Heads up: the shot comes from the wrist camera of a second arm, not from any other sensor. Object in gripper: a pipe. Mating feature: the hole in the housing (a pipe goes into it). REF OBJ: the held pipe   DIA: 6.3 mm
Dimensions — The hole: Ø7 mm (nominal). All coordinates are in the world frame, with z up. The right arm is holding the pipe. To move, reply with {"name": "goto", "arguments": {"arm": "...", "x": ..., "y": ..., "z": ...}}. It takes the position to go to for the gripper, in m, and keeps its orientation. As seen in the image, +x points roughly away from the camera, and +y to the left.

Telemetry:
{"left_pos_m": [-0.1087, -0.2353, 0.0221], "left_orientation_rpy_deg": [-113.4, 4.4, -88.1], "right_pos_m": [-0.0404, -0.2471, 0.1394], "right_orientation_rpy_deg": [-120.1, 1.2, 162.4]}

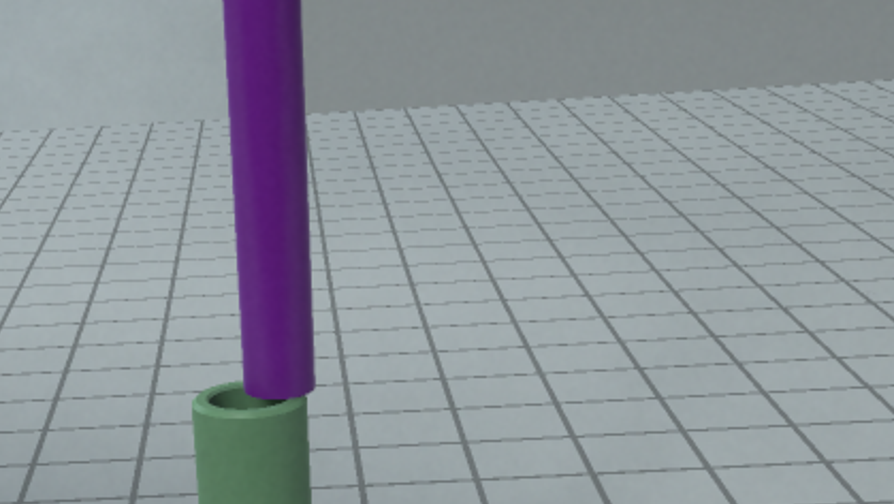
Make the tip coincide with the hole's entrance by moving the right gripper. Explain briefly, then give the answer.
Now at [-0.0404, -0.2471, 0.1394]
Move by [-0.0012, 0.0027, -0.0002]
x: -0.0404 - 0.0012 = -0.0416
y: -0.2471 + 0.0027 = -0.2444
z: 0.1394 - 0.0002 = 0.1392
Answer: {"name": "goto", "arguments": {"arm": "right", "x": -0.0416, "y": -0.2444, "z": 0.1392}}
